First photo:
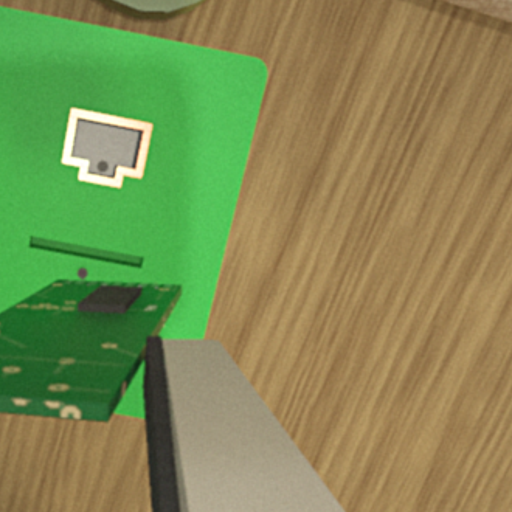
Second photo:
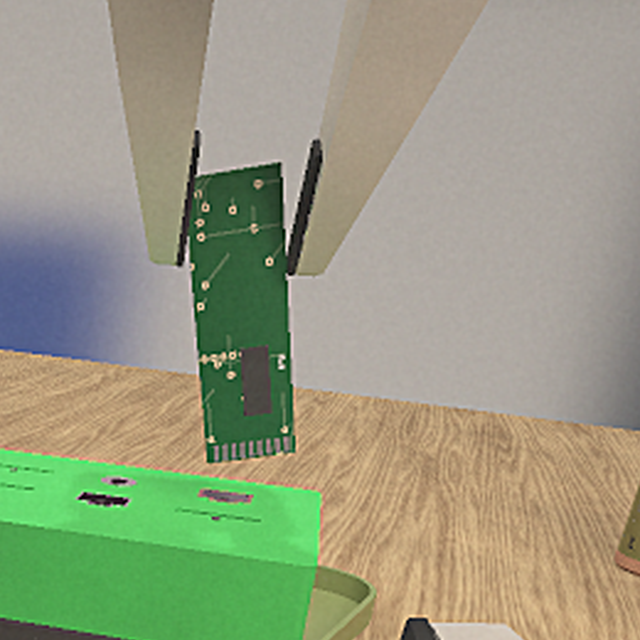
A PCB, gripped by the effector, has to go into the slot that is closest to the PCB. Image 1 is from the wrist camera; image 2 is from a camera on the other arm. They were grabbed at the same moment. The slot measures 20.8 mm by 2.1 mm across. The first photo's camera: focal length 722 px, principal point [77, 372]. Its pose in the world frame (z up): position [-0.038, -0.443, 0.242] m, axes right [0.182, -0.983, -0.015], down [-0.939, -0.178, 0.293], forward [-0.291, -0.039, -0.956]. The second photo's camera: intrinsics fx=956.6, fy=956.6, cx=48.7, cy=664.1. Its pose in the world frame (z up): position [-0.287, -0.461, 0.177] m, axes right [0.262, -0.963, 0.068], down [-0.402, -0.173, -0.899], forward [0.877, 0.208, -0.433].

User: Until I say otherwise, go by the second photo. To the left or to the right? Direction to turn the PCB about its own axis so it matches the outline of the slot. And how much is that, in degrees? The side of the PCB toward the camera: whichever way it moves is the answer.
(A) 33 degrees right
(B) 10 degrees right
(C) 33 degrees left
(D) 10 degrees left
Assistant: D
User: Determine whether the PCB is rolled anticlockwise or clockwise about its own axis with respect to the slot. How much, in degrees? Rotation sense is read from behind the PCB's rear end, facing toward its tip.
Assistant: 10 degrees anticlockwise
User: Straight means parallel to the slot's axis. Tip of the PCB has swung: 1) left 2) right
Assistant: 2
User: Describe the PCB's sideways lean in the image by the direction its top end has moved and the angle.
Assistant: Left, 13°
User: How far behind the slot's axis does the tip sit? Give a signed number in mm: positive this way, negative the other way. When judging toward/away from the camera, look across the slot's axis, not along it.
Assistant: -2.7
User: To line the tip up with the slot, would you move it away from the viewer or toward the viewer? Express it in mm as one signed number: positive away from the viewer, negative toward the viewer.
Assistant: 2.7
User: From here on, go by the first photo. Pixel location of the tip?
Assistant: [119, 286]
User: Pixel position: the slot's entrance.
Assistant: [86, 252]
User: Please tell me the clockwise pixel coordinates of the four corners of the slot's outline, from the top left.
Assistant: [30, 235], [144, 257], [141, 268], [28, 247]
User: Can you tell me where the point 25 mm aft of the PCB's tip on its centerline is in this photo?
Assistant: [84, 317]
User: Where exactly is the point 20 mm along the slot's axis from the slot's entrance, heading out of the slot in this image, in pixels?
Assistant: [86, 269]
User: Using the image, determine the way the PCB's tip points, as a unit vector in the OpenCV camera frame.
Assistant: [0.23, -0.27, 0.93]
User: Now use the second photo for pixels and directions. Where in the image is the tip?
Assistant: [250, 457]
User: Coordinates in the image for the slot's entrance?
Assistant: [217, 515]
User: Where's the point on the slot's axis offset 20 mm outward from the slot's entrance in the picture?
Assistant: [229, 433]
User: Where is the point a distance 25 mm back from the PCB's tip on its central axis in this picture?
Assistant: [243, 347]
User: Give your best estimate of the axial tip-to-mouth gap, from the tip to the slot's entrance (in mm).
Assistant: 15.4
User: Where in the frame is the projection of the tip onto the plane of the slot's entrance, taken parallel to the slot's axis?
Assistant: [240, 521]
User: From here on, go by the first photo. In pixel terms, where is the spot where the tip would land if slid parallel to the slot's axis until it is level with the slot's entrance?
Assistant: [115, 271]
